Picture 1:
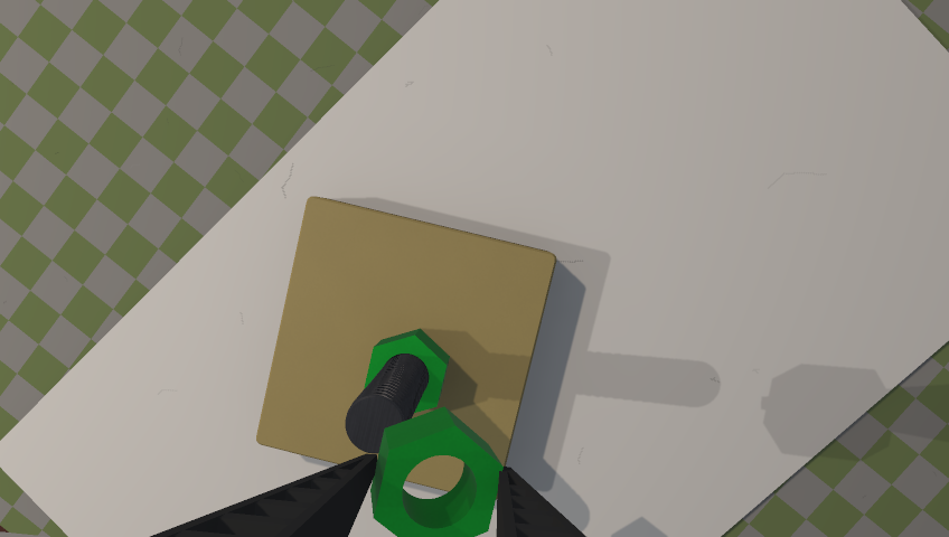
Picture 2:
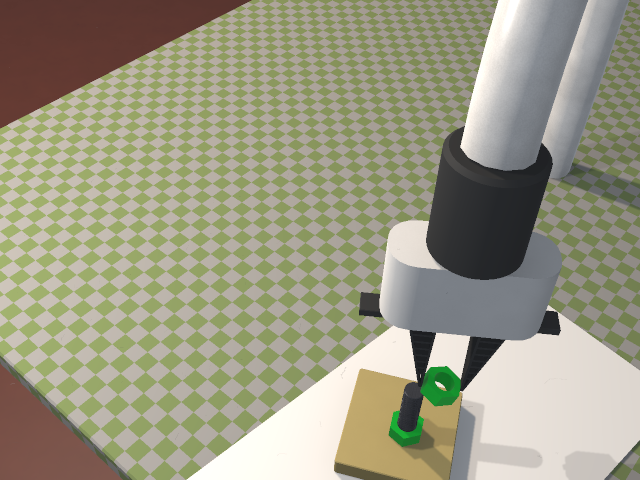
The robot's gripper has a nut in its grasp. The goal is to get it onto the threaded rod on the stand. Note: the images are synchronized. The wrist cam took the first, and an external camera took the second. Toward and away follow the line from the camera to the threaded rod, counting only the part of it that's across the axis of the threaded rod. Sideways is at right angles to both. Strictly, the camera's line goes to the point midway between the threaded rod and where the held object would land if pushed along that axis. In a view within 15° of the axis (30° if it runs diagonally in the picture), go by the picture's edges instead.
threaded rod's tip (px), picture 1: [374, 425]
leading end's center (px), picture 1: [430, 465]
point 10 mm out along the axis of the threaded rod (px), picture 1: [365, 439]
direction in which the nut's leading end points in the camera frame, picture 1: [-0.22, -0.08, 0.97]
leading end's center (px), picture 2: [437, 390]
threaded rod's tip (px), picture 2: [414, 390]
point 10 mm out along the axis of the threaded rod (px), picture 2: [416, 382]
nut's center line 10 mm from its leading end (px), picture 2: [442, 384]
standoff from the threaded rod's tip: 9.9 mm
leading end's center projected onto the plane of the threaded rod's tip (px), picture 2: [435, 398]
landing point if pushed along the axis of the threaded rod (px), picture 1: [435, 450]
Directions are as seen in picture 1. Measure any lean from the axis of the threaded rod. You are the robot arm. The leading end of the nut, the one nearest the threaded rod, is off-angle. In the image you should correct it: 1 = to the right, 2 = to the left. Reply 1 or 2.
1
